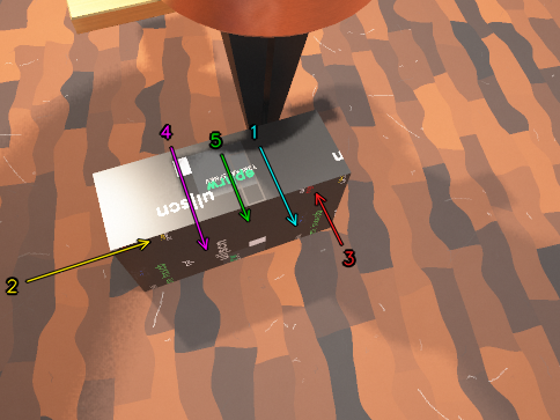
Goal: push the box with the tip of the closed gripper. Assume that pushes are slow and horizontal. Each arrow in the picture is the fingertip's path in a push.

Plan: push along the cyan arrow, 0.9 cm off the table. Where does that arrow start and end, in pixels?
From [260, 147] to [295, 224]

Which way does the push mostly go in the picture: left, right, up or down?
down

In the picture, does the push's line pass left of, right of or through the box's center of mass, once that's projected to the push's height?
Right of it

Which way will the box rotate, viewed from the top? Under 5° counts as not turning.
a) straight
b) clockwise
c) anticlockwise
b
